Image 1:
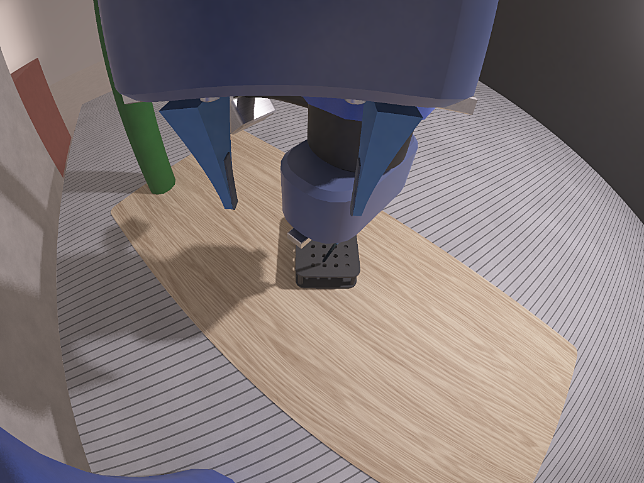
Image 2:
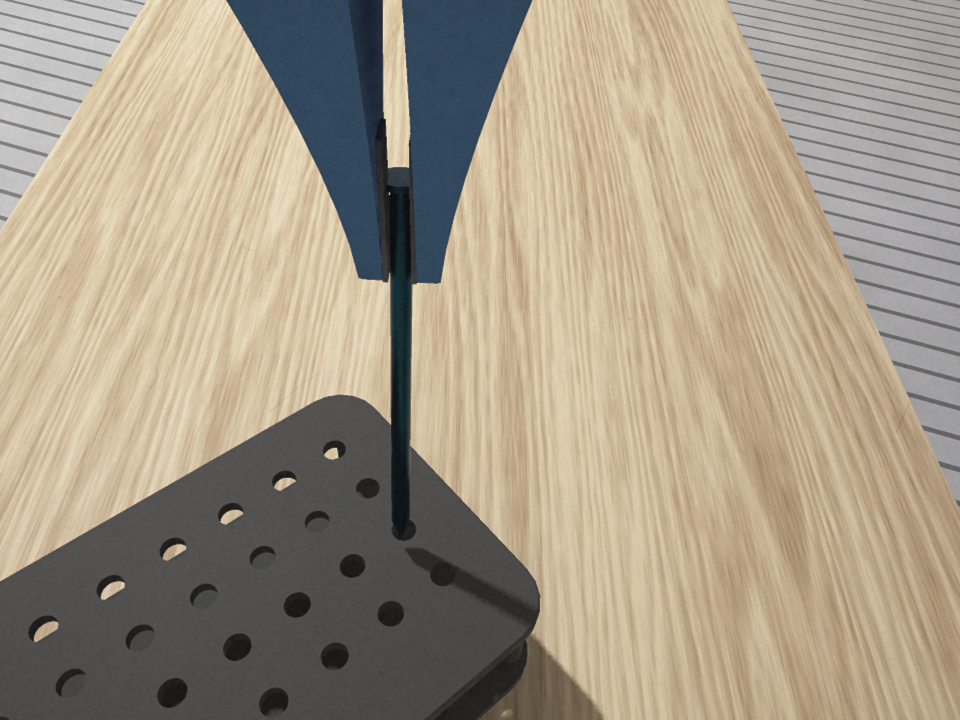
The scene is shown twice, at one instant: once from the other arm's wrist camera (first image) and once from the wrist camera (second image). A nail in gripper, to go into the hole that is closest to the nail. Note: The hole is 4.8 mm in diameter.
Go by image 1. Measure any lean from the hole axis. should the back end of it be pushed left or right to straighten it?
left
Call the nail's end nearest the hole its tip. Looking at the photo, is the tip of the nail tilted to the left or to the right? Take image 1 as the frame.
To the left.
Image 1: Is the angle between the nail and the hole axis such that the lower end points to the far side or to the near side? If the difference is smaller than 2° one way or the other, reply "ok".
Far side
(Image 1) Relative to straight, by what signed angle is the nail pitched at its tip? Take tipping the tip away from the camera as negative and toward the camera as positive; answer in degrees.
-9°
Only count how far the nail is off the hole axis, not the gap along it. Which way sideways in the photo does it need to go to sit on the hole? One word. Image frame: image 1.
right
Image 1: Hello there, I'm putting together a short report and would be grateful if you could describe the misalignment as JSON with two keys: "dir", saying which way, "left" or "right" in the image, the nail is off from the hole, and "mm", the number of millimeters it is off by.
{"dir": "left", "mm": 2}
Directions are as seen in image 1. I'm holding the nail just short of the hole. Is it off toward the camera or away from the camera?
It's off away from the camera.
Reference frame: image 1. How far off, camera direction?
2 mm too far from the camera.
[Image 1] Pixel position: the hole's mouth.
[324, 265]
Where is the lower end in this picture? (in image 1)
[322, 262]
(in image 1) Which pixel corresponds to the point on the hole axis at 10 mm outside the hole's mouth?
[325, 260]
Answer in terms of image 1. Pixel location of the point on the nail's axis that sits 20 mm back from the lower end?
[327, 254]
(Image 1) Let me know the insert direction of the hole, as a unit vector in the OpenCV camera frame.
[-0.06, 0.59, 0.81]
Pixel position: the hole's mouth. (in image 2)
[403, 529]
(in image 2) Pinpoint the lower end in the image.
[400, 538]
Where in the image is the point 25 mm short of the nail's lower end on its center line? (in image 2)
[400, 434]
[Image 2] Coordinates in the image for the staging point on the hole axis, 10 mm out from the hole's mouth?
[402, 502]
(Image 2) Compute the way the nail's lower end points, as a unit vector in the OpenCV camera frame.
[-0.06, 0.83, 0.56]
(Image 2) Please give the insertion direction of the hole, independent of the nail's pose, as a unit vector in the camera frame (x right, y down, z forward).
[-0.05, 0.66, 0.75]
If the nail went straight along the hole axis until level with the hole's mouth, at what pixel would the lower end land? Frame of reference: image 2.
[400, 543]
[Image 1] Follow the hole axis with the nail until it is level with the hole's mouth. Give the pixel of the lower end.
[322, 263]
